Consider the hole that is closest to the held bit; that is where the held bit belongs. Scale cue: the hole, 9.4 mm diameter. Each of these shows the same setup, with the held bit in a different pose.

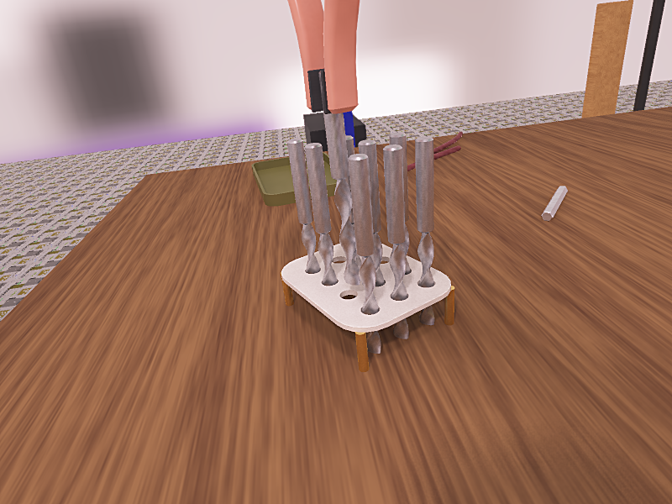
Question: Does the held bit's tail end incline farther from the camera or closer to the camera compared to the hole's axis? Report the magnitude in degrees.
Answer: 1° closer
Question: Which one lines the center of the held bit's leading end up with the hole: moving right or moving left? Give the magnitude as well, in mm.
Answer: 3 mm left

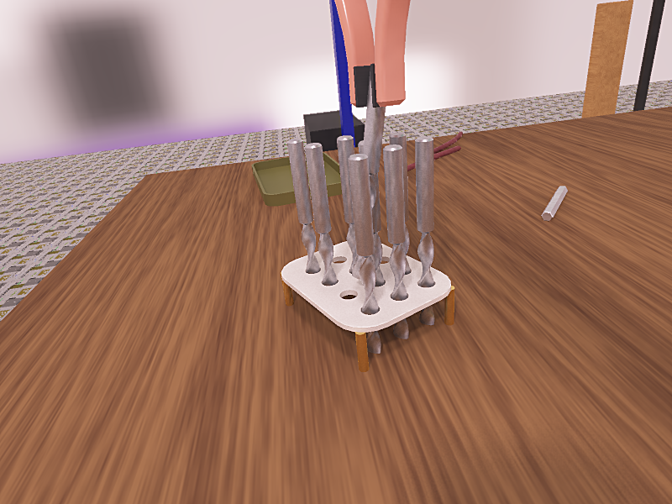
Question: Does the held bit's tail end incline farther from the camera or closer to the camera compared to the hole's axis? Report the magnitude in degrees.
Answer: 1° closer
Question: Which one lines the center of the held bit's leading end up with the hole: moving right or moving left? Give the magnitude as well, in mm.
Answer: 6 mm left
